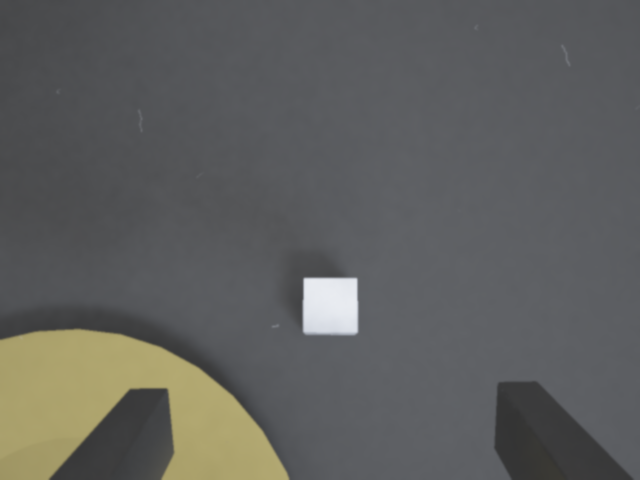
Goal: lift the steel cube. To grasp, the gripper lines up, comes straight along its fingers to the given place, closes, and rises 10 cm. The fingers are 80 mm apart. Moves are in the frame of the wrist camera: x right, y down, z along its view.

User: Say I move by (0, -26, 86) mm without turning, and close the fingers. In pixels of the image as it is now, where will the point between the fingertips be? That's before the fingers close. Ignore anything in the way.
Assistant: (328, 282)

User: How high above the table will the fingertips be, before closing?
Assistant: 21 mm

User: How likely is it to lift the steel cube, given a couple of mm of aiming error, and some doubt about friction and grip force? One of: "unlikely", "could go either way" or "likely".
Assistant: likely
